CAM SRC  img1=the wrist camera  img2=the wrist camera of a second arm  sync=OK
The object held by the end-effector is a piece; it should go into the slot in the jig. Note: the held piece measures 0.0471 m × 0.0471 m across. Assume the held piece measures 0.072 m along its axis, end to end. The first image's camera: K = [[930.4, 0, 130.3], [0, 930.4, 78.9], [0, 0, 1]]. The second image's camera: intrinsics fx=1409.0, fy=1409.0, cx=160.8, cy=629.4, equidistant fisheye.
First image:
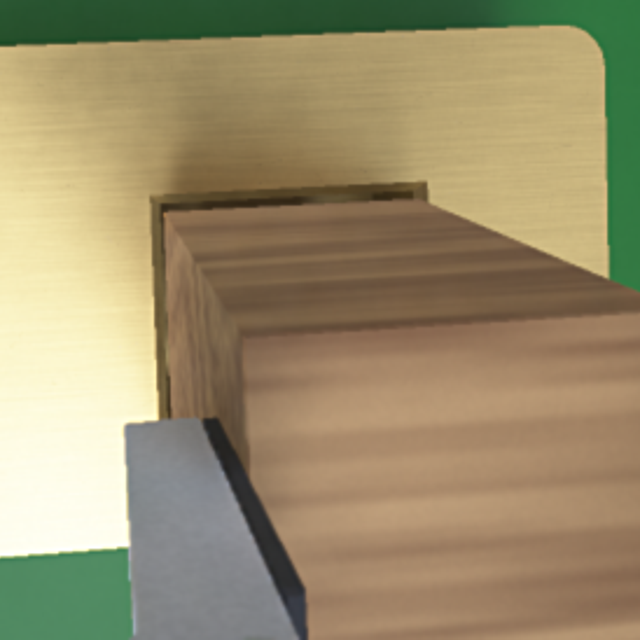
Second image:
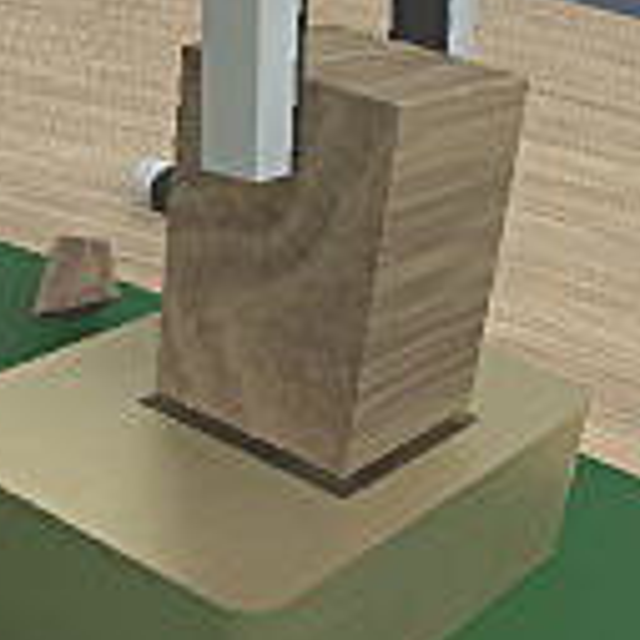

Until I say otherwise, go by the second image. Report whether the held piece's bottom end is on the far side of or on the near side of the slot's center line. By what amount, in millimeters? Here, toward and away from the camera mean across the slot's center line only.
0 mm
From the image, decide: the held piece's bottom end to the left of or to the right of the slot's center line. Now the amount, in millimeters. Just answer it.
0 mm
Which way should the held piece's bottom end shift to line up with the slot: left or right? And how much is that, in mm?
0 mm
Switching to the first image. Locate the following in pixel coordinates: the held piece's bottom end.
(296, 333)
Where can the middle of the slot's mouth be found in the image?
(294, 327)
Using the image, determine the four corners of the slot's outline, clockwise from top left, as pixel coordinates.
(161, 205), (417, 192), (424, 446), (170, 464)
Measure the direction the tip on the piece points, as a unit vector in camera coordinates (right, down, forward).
[-0.08, -0.04, 1.00]
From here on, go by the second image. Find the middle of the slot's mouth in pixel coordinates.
(313, 409)
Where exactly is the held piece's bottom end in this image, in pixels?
(315, 398)
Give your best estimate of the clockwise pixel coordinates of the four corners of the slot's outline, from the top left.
(150, 402), (290, 340), (470, 417), (342, 492)
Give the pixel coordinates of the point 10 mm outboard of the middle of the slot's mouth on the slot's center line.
(320, 365)
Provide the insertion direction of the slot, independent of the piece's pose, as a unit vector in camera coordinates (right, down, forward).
[-0.07, 0.81, 0.59]
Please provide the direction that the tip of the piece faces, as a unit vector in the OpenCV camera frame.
[-0.07, 0.81, 0.59]
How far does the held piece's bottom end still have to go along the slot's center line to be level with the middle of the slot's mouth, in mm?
3 mm
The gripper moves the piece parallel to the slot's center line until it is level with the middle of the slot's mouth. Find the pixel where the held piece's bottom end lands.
(313, 409)
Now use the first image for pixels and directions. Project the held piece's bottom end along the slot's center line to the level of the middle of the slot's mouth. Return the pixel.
(292, 328)
